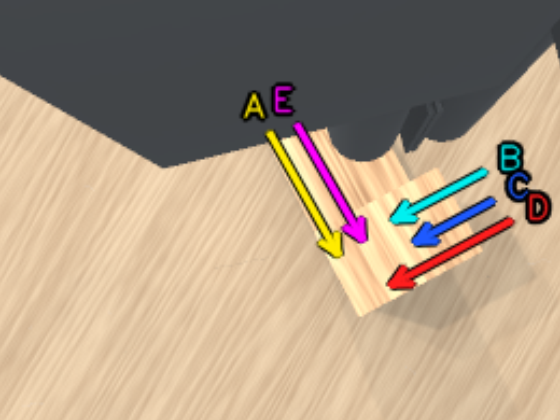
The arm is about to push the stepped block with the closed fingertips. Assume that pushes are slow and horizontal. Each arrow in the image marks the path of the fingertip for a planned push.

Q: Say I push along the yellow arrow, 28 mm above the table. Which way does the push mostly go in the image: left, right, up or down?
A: down

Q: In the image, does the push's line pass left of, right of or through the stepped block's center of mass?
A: Left of it

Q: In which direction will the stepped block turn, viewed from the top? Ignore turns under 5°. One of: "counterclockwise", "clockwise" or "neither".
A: counterclockwise
